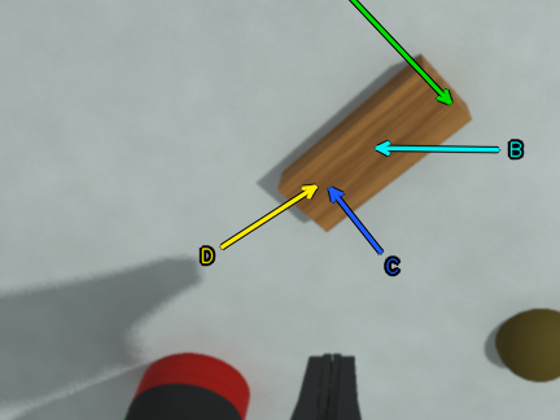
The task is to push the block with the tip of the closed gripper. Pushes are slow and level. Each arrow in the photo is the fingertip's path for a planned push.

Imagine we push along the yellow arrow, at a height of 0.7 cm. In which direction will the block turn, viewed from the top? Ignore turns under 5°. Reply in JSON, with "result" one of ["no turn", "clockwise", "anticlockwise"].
{"result": "no turn"}
